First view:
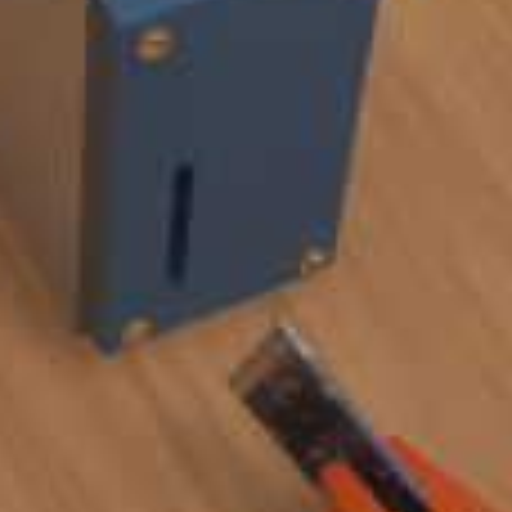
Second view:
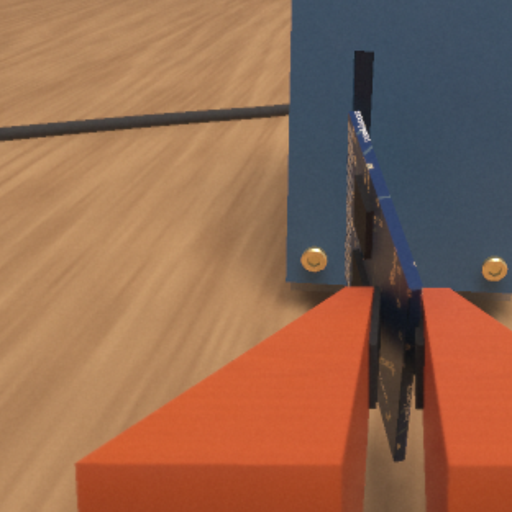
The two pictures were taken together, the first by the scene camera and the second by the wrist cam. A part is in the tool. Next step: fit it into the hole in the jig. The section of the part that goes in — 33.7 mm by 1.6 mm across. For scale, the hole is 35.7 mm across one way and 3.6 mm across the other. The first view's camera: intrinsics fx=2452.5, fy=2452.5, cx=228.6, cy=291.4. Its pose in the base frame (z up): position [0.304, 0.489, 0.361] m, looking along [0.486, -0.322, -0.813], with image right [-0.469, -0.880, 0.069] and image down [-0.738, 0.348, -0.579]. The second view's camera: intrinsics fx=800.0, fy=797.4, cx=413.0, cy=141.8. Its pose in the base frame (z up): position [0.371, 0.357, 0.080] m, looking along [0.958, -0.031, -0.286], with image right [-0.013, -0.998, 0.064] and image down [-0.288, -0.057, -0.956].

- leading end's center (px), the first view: (253, 352)
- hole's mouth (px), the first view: (179, 232)
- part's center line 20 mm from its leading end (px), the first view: (332, 448)
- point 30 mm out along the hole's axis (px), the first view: (265, 368)
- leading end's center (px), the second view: (351, 199)
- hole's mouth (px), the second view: (359, 145)
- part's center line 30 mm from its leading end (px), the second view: (397, 351)
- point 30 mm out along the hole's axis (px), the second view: (349, 203)
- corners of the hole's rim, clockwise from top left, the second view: (354, 50), (374, 51), (365, 234), (346, 233)
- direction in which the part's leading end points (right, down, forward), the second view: [-0.25, -0.59, 0.77]
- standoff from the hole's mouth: 26 mm
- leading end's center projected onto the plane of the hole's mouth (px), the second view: (359, 150)
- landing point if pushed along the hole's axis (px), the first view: (179, 235)
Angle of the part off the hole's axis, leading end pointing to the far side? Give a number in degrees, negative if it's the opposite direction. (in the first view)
-24
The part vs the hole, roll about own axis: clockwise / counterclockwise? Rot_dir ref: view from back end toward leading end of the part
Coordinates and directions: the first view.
counterclockwise
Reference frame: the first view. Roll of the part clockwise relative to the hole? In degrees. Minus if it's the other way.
-3
